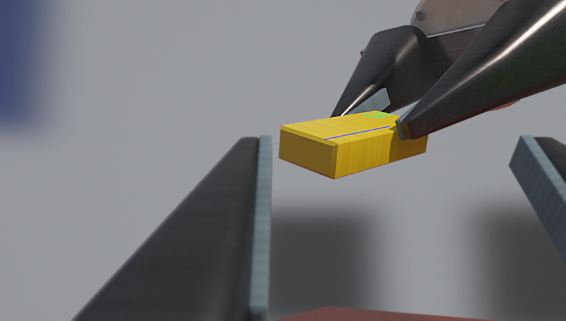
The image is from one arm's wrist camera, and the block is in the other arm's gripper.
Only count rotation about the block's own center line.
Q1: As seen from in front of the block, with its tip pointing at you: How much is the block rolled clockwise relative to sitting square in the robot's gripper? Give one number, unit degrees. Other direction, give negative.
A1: 15
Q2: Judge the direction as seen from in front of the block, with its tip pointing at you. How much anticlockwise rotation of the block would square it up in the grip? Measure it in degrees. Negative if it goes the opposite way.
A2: 15
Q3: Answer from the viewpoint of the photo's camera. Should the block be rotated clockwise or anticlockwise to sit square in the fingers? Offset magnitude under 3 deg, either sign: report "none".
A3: Anticlockwise
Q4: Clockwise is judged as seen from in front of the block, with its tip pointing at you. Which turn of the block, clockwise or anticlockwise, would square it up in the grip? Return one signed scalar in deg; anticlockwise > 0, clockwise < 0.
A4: 15
